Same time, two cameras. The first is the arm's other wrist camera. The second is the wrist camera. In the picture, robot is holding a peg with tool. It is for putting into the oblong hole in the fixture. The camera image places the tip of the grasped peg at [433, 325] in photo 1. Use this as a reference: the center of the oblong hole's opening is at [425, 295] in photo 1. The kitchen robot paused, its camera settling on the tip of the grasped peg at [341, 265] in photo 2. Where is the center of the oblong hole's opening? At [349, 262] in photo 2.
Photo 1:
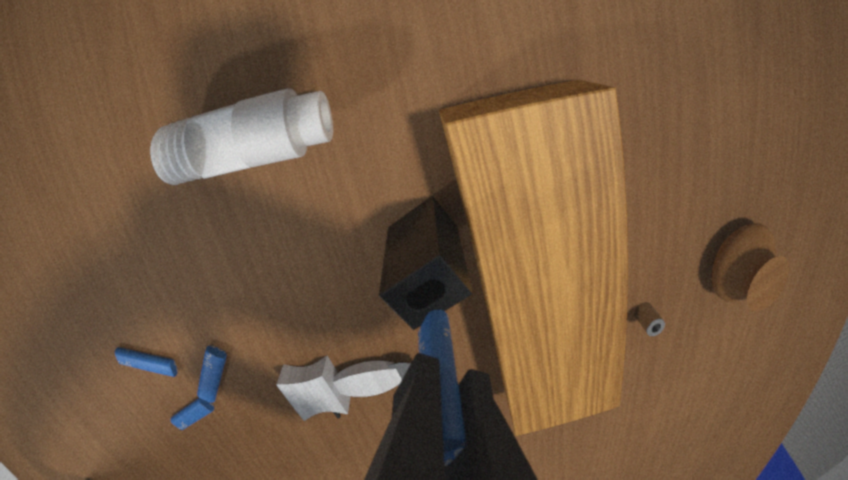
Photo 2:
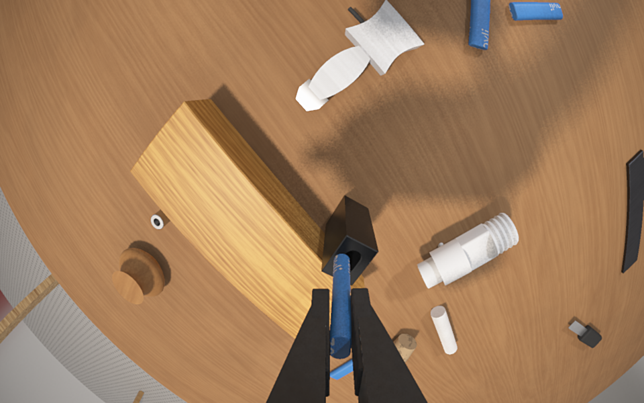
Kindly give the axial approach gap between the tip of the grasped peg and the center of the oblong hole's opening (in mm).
7.5 mm

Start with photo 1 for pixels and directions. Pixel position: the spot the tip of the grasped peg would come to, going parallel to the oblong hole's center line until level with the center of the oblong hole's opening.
[432, 309]

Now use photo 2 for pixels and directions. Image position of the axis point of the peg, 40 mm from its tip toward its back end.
[340, 343]

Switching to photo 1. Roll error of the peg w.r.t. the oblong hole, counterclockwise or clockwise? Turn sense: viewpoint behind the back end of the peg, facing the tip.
Counterclockwise

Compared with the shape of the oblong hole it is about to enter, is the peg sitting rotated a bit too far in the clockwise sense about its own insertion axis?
No

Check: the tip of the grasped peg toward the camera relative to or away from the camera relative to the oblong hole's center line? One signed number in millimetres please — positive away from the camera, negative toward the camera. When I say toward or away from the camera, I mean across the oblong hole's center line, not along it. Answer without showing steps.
4.8

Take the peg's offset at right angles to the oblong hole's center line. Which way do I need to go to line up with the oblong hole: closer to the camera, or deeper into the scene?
Closer to the camera.

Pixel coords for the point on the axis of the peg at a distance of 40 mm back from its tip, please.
[443, 446]

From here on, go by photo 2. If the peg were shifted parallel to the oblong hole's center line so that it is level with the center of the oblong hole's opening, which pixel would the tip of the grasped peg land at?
[341, 255]

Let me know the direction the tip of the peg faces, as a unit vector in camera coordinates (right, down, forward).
[0.05, -0.38, 0.92]

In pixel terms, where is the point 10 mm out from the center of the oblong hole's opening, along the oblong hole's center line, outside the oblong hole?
[350, 276]

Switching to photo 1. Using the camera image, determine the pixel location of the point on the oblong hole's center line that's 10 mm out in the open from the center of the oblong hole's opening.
[426, 317]
